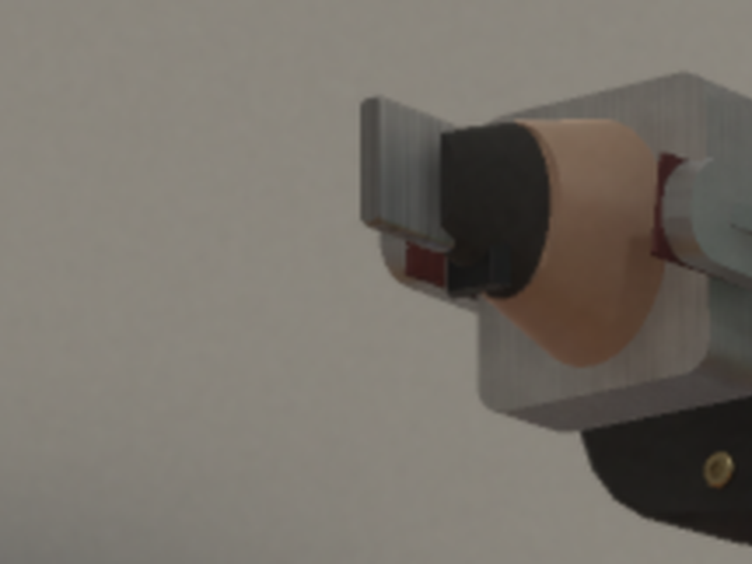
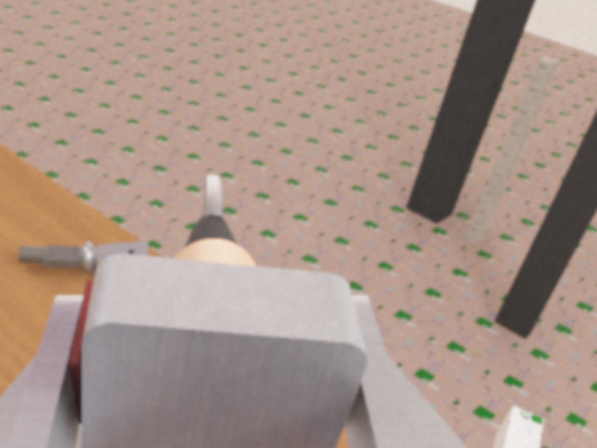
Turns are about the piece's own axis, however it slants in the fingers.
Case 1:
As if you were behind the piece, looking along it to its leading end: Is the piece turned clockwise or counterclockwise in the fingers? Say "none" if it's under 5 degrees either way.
Clockwise
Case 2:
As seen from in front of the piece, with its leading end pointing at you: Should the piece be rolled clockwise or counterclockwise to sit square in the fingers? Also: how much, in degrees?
Clockwise, 7 degrees
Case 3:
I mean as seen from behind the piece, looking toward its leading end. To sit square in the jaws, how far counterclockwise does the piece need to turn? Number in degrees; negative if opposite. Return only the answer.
7
